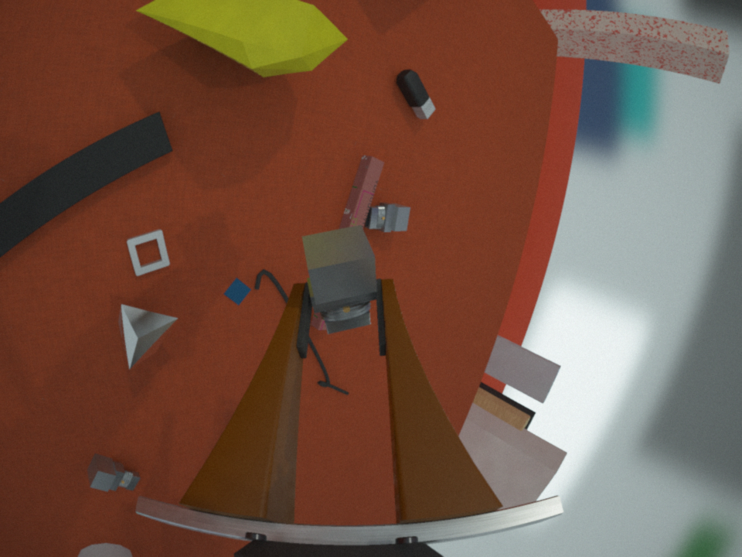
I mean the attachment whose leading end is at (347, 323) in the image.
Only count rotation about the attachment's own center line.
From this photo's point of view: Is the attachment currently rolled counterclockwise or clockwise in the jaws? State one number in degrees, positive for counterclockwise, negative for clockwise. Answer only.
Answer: +13
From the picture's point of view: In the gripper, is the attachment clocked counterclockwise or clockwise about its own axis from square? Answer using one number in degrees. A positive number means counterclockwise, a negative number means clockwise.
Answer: +13
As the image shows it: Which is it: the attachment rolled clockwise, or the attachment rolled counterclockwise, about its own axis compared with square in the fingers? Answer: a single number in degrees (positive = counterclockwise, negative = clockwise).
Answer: +13
